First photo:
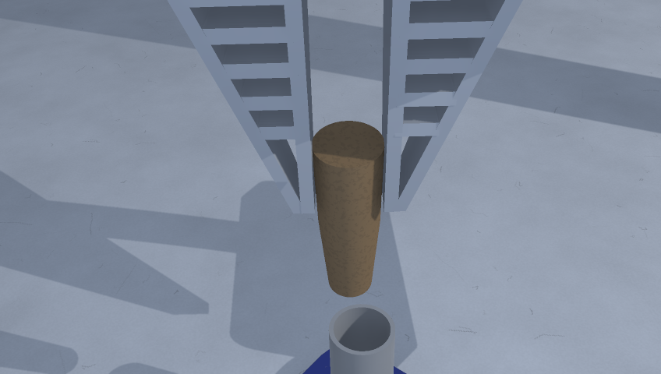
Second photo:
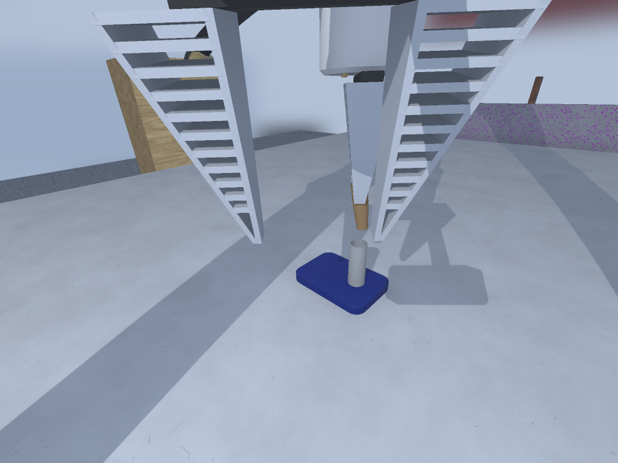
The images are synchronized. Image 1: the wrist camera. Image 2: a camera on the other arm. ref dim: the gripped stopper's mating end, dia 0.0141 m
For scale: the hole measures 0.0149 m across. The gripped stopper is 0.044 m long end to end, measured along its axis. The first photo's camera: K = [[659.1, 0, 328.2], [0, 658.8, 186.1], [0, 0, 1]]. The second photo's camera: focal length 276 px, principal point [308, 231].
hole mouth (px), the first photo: [361, 328]
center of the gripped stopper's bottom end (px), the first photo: [350, 279]
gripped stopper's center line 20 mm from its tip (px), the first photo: [349, 225]
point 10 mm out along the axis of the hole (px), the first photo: [361, 301]
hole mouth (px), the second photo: [358, 243]
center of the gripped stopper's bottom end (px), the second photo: [362, 228]
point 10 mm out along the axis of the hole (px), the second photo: [359, 234]
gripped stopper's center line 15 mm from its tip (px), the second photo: [361, 213]
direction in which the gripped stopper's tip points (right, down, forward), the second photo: [0.15, 0.88, 0.44]
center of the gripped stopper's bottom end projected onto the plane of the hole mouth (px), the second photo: [361, 241]
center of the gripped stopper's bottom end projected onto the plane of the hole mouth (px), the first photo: [350, 320]

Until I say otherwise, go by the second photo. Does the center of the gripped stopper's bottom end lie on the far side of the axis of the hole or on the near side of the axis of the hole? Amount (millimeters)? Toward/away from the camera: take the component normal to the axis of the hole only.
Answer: 3.1 mm to the far side

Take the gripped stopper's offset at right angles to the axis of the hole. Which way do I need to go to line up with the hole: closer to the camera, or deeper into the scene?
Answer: Closer to the camera.

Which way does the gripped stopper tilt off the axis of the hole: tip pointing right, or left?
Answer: right

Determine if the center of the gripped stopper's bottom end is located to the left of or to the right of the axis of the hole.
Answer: right

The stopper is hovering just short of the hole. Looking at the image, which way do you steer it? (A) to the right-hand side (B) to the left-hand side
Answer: B

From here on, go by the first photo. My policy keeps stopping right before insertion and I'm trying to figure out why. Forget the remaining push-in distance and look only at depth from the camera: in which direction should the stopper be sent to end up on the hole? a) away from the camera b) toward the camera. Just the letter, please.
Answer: b

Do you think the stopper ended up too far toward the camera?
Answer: No
